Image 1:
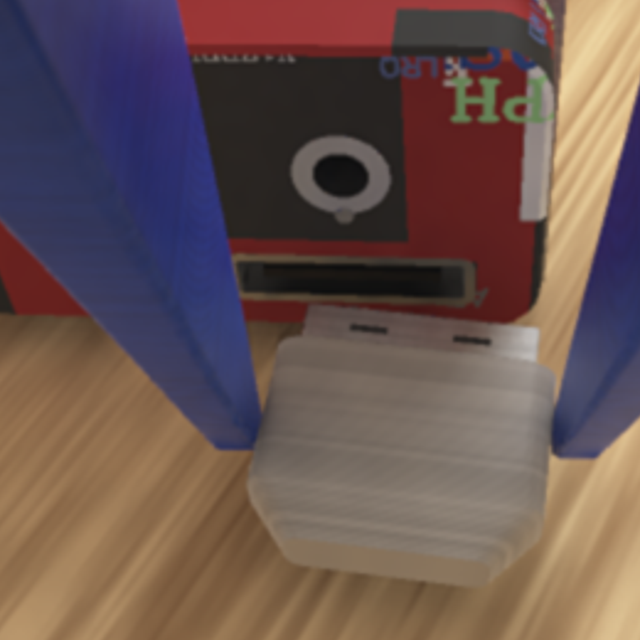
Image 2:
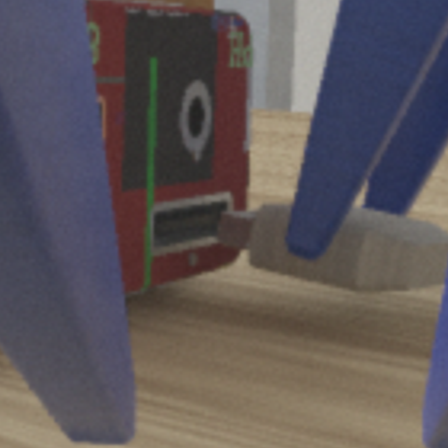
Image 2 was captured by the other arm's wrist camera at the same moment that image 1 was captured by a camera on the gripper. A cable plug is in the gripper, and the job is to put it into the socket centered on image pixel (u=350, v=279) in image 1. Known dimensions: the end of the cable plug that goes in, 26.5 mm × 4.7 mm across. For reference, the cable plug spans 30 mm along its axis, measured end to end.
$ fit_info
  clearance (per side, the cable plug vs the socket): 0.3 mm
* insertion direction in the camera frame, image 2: [-0.92, -0.11, 0.37]
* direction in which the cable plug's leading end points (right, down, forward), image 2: [-0.88, -0.24, 0.40]

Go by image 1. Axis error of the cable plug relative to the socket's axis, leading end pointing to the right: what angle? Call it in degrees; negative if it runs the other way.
3

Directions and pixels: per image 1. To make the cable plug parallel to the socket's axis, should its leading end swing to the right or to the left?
left
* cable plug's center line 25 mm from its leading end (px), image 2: (405, 258)
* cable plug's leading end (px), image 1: (423, 326)
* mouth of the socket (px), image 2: (192, 223)
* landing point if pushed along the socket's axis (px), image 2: (216, 221)

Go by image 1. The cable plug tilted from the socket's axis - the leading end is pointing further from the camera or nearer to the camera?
nearer
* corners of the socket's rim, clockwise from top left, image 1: (234, 260), (465, 266), (465, 298), (241, 292)
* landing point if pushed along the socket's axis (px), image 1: (426, 284)
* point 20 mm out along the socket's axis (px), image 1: (332, 411)
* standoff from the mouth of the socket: 6.8 mm
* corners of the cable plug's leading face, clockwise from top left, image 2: (220, 210), (295, 208), (289, 237), (214, 242)

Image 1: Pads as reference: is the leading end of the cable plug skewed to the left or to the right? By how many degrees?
right, 7 degrees

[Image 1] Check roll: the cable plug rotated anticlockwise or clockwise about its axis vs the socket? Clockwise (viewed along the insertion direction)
clockwise

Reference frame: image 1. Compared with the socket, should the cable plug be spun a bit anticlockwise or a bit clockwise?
anticlockwise
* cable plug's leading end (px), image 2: (256, 224)
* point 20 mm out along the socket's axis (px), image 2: (317, 233)
